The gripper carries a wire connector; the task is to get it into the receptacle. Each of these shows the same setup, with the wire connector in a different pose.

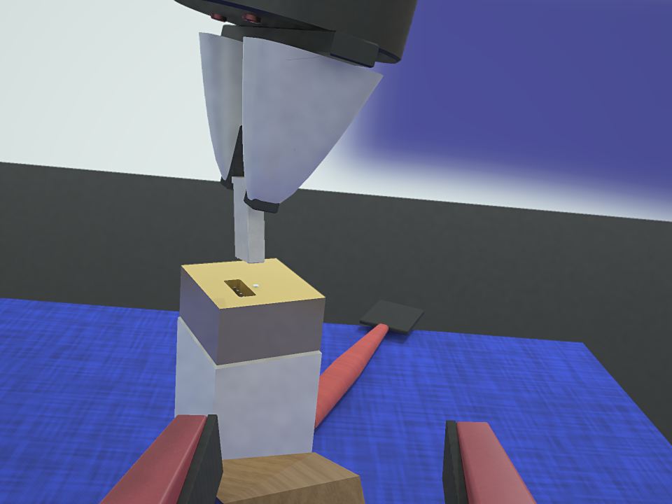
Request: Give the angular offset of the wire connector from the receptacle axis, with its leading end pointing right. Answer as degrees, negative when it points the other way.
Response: 5

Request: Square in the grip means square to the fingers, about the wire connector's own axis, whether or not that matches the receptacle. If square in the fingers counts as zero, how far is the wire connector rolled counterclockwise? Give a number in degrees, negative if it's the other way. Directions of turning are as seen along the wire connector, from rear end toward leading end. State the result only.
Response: 0

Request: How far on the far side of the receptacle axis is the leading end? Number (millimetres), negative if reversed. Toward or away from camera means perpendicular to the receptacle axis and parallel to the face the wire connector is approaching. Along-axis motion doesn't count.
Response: -6.3
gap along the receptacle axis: 12.4 mm

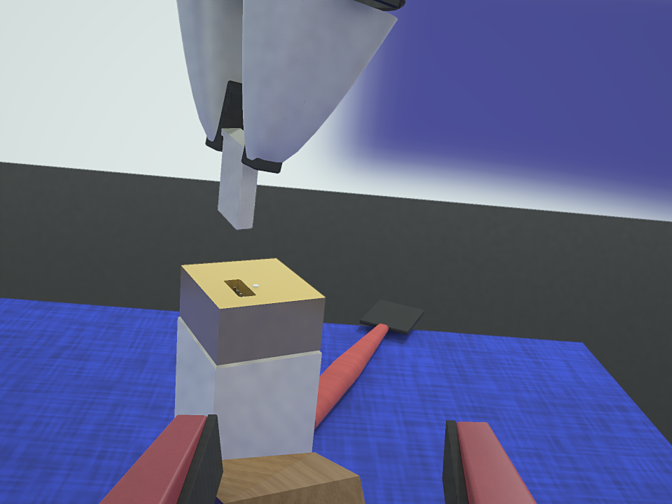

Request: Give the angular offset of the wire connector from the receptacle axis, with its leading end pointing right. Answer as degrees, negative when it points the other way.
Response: -2

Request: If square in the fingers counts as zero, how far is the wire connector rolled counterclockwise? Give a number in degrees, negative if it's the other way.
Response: 0

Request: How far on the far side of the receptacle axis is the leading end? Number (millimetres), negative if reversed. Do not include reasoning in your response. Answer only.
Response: -11.3
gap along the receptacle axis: 27.1 mm

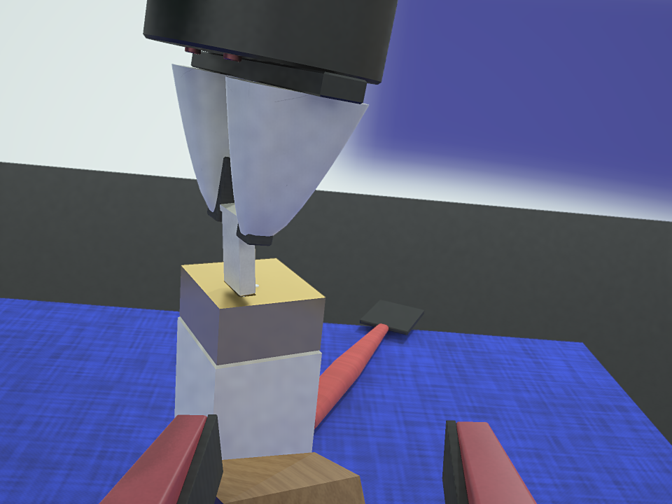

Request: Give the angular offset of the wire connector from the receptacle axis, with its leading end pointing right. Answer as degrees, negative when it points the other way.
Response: 4

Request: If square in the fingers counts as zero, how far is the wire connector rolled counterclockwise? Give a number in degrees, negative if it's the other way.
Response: 0

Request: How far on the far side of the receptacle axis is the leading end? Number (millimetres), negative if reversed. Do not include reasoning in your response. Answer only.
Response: -5.2
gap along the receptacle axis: 2.2 mm

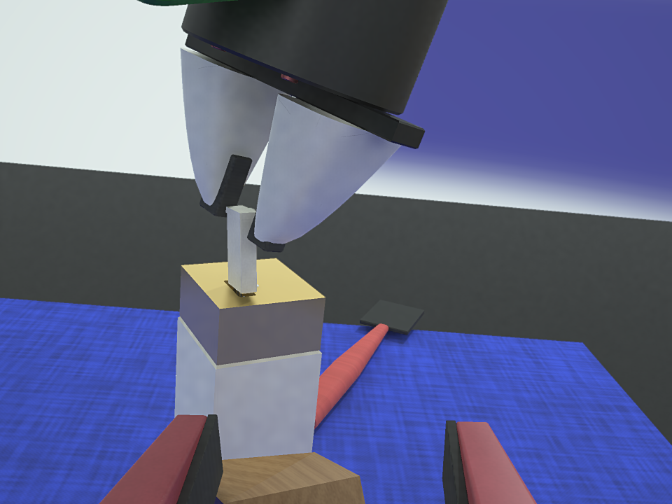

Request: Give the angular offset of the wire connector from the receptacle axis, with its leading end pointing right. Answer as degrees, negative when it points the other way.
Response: 4

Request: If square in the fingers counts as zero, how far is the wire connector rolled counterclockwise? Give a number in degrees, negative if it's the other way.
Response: -20

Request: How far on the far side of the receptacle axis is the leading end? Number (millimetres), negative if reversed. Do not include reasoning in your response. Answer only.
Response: -3.0
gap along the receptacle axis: 1.2 mm

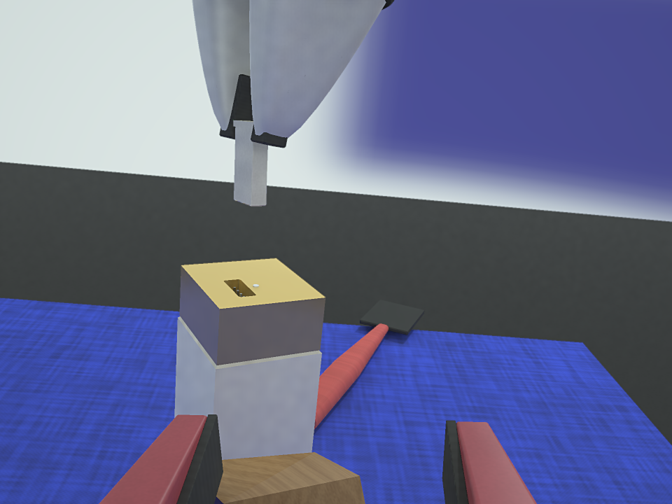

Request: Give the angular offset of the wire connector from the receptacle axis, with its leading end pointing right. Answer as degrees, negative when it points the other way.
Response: 2

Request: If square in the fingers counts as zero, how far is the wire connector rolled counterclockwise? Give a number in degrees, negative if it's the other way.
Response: 0

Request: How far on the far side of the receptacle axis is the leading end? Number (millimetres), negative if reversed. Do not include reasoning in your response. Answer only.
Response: 4.3
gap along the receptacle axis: 28.7 mm

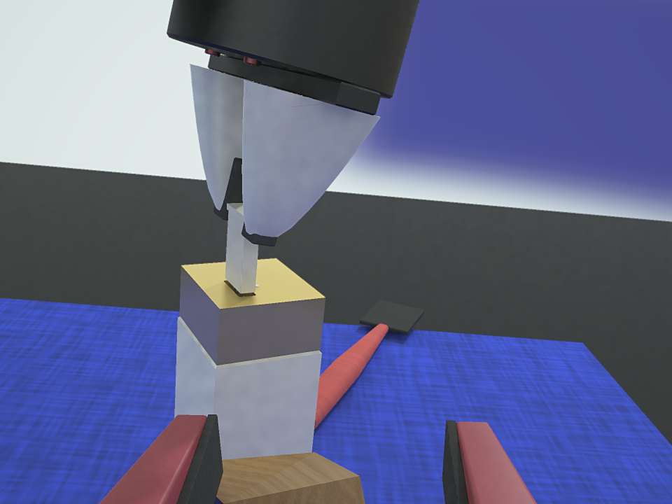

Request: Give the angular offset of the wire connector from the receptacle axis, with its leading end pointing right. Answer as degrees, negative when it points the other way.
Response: 0

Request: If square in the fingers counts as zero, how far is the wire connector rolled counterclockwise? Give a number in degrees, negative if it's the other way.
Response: 0

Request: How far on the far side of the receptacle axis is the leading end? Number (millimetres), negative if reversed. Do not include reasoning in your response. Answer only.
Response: 0.0
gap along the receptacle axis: 0.9 mm

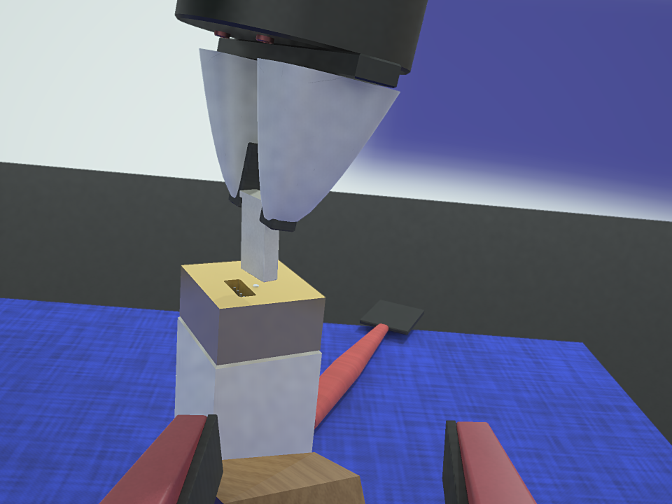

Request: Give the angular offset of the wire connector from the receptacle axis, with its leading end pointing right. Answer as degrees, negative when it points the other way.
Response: 2

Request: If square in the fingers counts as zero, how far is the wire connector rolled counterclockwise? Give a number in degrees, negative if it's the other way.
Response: 8

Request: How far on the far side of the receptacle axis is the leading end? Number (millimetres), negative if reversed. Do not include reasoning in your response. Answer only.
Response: -5.9
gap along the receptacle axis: 7.4 mm

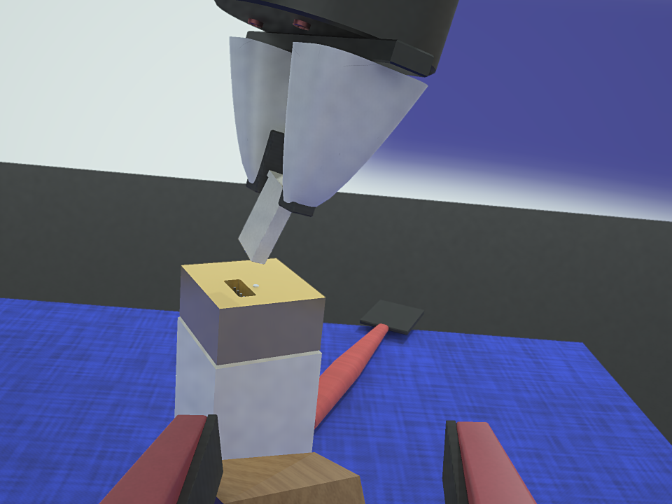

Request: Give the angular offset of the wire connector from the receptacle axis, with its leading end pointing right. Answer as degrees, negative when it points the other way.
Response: -21

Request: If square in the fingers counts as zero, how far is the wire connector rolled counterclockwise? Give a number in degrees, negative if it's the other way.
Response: 1

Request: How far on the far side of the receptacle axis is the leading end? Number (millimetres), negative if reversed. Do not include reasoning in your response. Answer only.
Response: 1.3
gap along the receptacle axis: 12.7 mm
